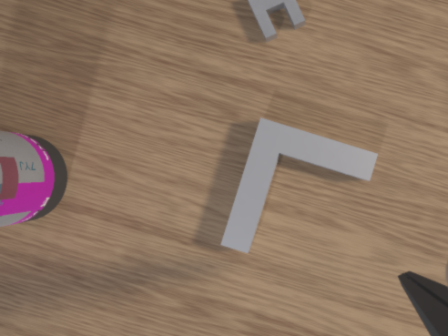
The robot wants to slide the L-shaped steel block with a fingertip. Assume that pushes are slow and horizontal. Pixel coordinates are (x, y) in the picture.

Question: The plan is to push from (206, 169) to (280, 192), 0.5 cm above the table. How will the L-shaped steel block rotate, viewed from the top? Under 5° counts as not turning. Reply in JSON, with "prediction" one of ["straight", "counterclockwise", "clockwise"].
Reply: {"prediction": "counterclockwise"}
